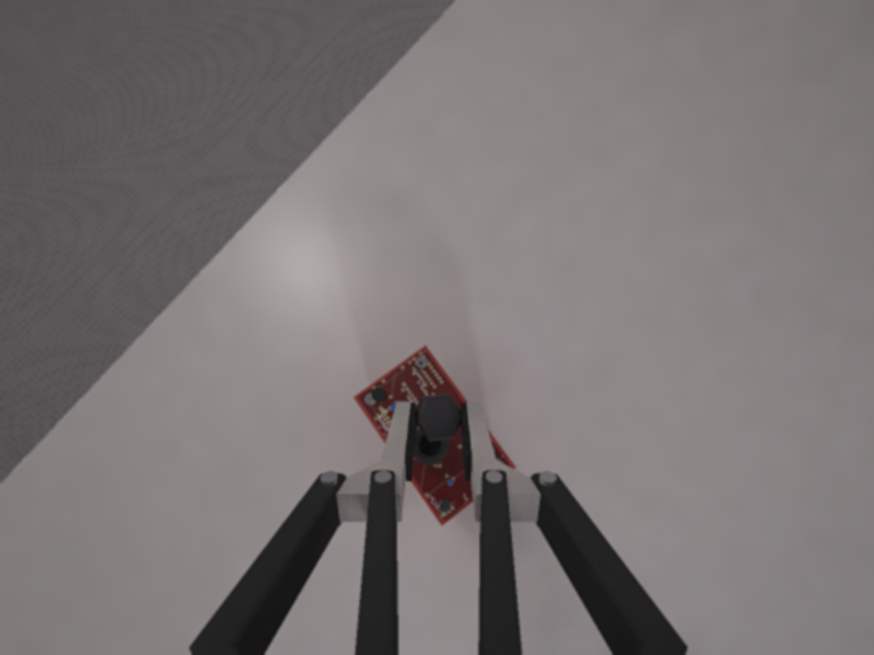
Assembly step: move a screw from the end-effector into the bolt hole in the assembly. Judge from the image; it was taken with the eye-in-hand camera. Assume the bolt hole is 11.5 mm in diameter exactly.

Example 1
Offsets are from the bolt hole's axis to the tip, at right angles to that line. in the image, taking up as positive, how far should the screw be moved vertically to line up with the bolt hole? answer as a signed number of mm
-17.1 mm
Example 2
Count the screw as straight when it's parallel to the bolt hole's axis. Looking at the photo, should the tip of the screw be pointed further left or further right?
It should be pointed further right.
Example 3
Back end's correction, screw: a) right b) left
b
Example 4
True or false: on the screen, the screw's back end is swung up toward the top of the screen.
False
